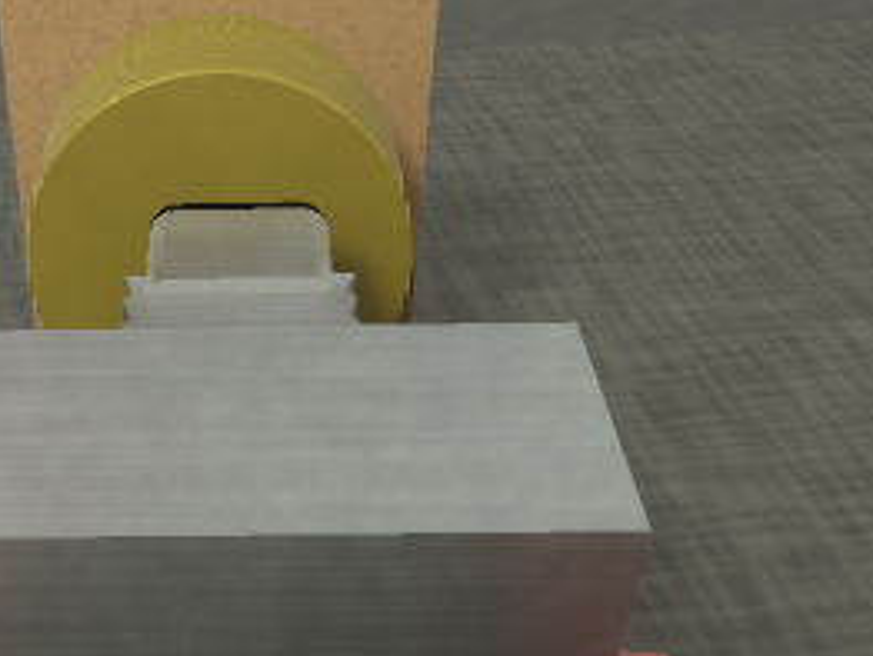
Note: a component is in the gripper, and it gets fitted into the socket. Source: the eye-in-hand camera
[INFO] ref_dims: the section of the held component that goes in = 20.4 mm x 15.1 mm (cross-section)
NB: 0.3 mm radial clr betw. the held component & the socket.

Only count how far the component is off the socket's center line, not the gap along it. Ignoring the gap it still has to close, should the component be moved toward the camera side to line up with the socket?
No
